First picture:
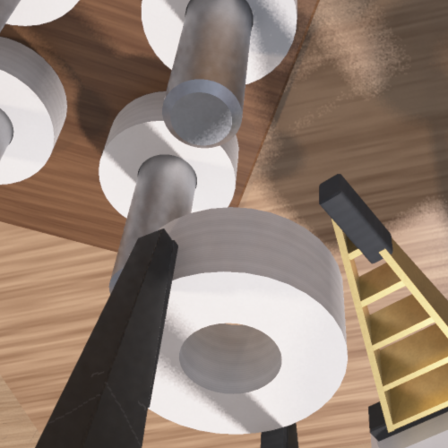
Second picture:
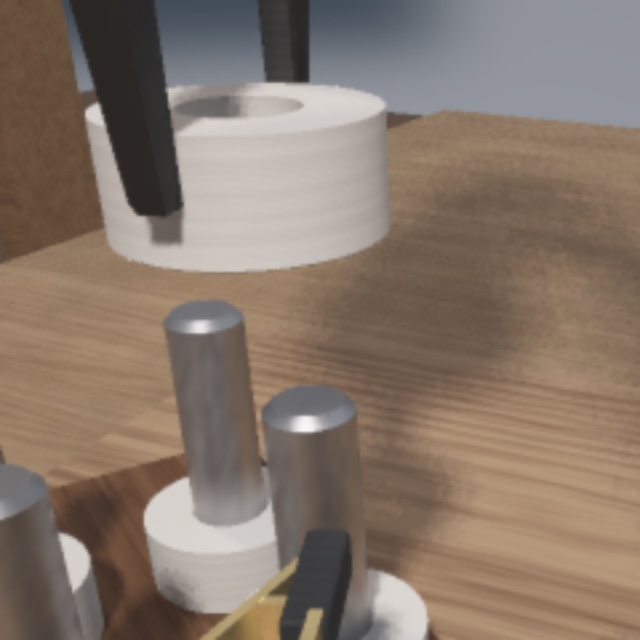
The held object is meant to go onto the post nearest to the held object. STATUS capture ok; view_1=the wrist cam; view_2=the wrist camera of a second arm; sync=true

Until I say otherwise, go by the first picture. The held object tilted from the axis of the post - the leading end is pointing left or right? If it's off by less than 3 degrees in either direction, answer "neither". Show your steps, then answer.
Leading end at (236, 291)
10 mm back along its center line: (233, 329)
If it were straight, that would be at (233, 329)
The difference has a component of 0.0 px left
At about 5.55 px/mm, that's 0.0 / 5.55 = 0.0 mm
Its rear end leans asin(0.0 / 10) = 0° that way
Answer: neither
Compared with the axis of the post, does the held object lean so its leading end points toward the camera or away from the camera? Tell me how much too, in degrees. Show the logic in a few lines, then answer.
Leading end at (236, 291)
10 mm back along its center line: (233, 329)
If it were straight, that would be at (233, 329)
The difference has a component of 0.0 px toward the camera
At about 3.94 px/mm, that's 0.0 / 3.94 = 0.0 mm
Its rear end leans asin(0.0 / 10) = 0° that way
Answer: 0 degrees
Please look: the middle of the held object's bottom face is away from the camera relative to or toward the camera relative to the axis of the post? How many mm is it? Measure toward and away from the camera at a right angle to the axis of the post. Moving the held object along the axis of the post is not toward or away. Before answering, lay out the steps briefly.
The first picture: leading end at (236, 291), post at (201, 119)
The second picture: leading end at (253, 229), post at (308, 400)
Let g be the gap along the axis, d the offset away from the first picture's camera, and s the offset to the right in the first picture
s ≈ 11.4 mm
In the first picture it looks 30.8 mm out along the axis: 0.52 g + 0.85 d - 0.05 s = 30.8
In the second picture it looks 25.7 mm out along the axis: 0.9 g - 0.23 d - 0.36 s = 25.7
Solving: g = 36.8 mm, d = 14.4 mm
Answer: Away, 14.4 mm
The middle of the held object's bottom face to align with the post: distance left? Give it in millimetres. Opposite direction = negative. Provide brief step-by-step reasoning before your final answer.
Leading end at (236, 291), post at (201, 119)
Gap along the axis ≈ 36.7 mm
Pushed straight on, it lands at (246, 180)
Its miss has a component of 52.1 px right
Scale that way ≈ 4.58 px/mm
Offset = 52.1 / 4.58 = 11.4 mm
Answer: 11.4
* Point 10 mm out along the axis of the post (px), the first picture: (196, 144)
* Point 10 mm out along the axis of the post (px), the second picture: (303, 349)
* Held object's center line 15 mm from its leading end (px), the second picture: (241, 124)
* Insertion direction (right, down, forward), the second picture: [-0.01, 0.87, 0.49]
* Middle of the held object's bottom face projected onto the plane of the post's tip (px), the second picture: (277, 447)
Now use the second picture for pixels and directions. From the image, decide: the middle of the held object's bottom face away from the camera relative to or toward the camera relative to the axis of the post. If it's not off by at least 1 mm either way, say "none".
Toward
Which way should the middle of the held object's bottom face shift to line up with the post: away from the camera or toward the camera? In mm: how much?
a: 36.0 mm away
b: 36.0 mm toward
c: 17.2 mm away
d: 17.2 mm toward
c
